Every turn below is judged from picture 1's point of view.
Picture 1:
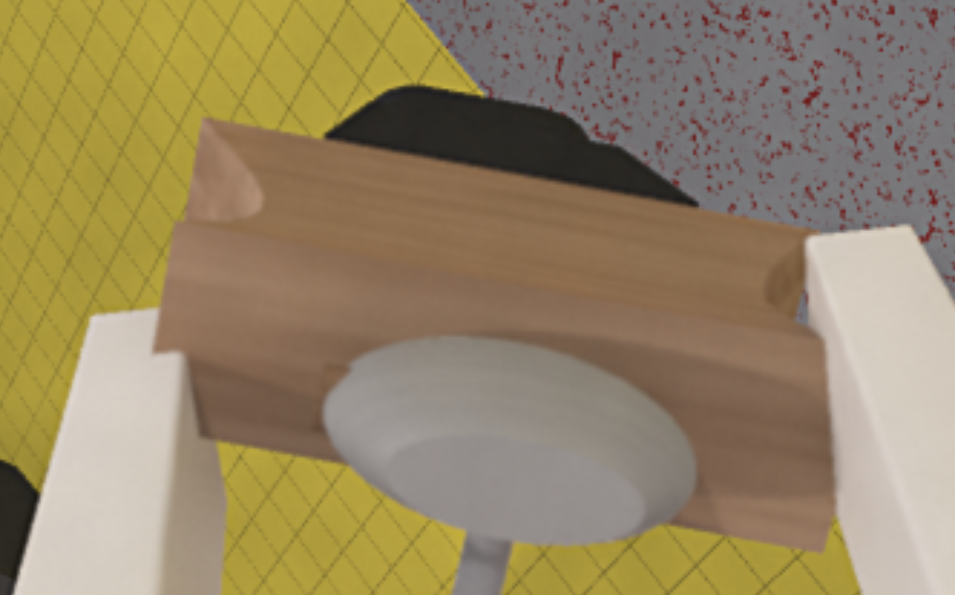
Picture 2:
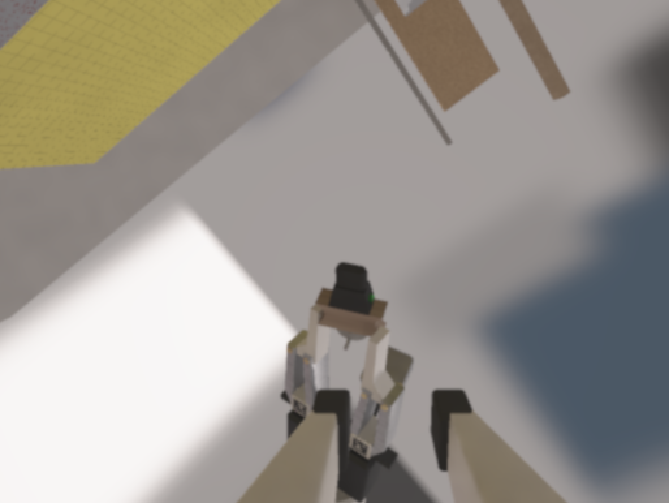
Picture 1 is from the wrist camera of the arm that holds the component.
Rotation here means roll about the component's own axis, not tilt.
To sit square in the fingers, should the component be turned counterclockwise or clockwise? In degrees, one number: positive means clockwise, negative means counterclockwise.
-18
